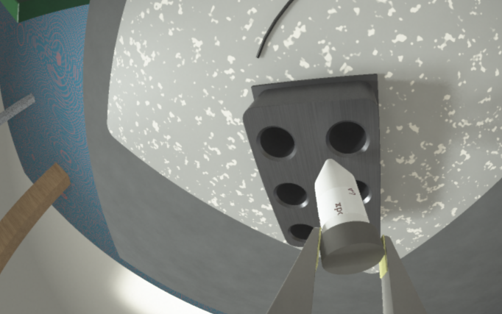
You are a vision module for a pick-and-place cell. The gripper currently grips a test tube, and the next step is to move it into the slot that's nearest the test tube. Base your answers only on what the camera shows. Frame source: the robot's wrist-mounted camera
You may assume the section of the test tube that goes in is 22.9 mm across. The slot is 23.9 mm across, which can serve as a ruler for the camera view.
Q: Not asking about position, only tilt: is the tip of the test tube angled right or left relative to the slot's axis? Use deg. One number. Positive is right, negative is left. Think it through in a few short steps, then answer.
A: Tip at (329, 162)
50 mm back along its center line: (345, 225)
If it were straight, that would be at (324, 224)
The difference has a component of 21.1 px right
At about 2.12 px/mm, that's 21.1 / 2.12 = 10.0 mm
Its back end leans asin(10.0 / 50) = 12° that way, so its tip points left
Answer: -12
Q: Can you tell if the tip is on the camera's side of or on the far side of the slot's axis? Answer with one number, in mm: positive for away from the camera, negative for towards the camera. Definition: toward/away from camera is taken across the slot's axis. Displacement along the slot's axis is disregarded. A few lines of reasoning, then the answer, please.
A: Tip at (329, 162), slot at (347, 140)
Gap along the axis ≈ 7.8 mm
Pushed straight in, it lands at (330, 155)
Its miss has a component of 16.2 px away from the camera
Scale that way ≈ 1.31 px/mm
Offset = 16.2 / 1.31 = 12.4 mm
Answer: +12.4
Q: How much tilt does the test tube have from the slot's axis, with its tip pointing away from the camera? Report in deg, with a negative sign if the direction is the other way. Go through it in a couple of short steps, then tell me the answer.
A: If it were straight, the test tube would be seen about 37° from end-on
It's seen about 39° from end-on
Its back end leans 39 - 37 = 2° away from the camera, so its tip points towards the camera
Answer: -2
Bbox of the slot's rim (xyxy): [328, 123, 366, 155]
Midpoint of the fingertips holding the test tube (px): (350, 236)
